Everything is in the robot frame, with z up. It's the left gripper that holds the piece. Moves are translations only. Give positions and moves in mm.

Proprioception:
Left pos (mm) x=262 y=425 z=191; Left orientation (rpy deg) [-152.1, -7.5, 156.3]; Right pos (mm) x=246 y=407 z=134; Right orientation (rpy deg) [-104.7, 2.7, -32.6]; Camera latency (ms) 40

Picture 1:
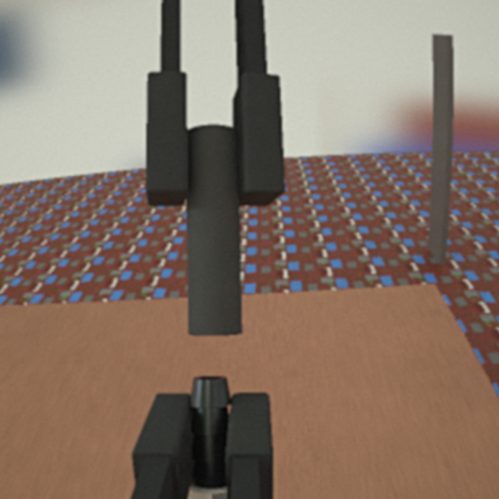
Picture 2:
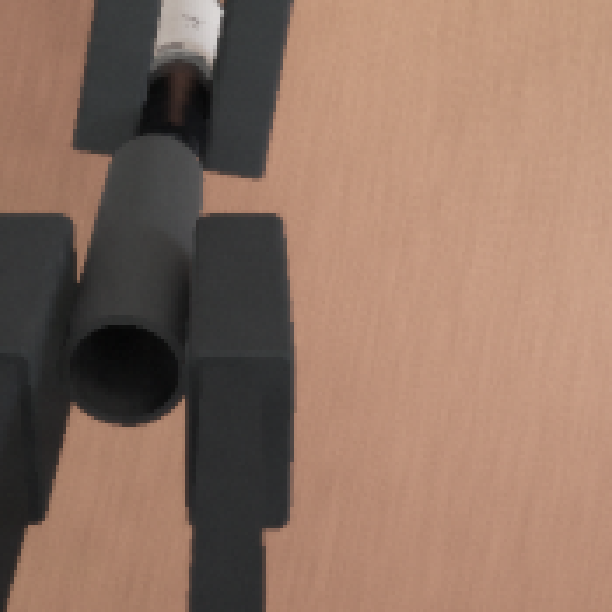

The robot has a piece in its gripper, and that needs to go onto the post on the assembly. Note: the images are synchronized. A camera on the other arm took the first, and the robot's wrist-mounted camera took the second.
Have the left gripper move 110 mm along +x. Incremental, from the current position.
x=110 y=0 z=0
